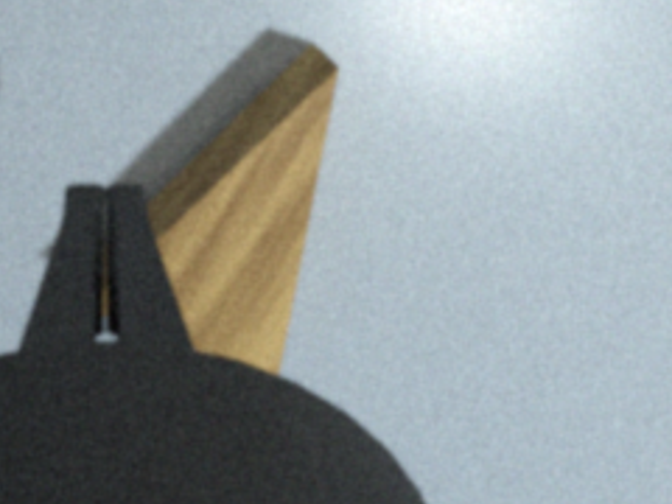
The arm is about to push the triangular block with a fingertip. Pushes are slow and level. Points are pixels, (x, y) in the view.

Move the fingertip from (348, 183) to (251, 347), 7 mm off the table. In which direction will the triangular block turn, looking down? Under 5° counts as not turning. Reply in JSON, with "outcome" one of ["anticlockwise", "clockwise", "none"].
{"outcome": "clockwise"}
